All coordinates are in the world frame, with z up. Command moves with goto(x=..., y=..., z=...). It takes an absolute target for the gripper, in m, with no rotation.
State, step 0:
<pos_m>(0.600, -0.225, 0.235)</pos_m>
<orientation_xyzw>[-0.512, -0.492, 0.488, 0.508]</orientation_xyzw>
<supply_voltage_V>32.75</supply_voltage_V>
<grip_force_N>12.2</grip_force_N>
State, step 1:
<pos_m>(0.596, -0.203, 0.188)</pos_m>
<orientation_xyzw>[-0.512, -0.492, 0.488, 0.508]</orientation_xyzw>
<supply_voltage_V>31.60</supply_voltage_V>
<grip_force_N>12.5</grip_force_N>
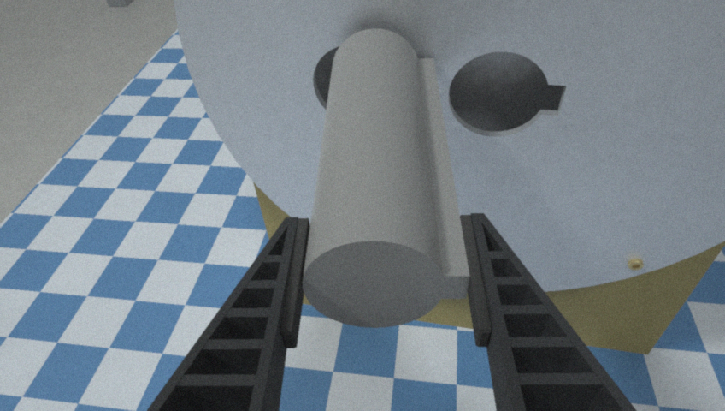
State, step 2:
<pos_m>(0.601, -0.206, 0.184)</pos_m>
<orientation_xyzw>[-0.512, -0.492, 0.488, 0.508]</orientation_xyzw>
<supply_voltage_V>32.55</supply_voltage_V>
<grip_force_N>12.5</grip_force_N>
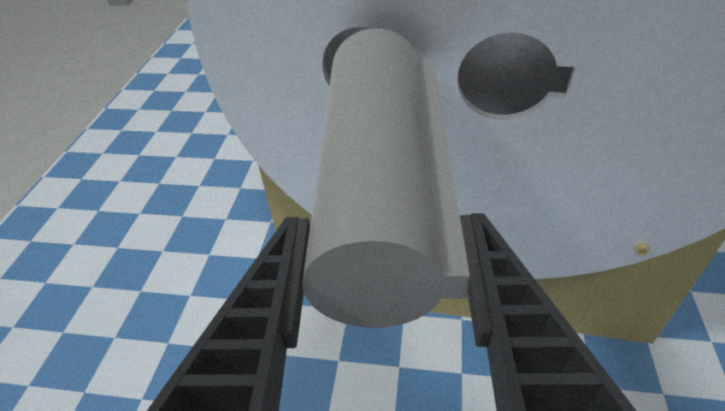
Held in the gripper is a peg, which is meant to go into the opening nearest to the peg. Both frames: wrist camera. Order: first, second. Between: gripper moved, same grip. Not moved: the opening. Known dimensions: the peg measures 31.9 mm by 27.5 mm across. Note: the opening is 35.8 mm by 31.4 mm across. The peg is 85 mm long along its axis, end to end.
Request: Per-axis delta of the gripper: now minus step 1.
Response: (0.005, -0.003, -0.004)

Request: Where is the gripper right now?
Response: (0.601, -0.206, 0.184)

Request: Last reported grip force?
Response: 12.5 N

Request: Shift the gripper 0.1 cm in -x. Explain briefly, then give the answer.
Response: Now at (0.601, -0.206, 0.184)
Move by (-0.001, 0.000, 0.000)
x: 0.601 - 0.001 = 0.600
y: -0.206 + 0.000 = -0.206
z: 0.184 + 0.000 = 0.184
Final answer: goto(x=0.600, y=-0.206, z=0.184)
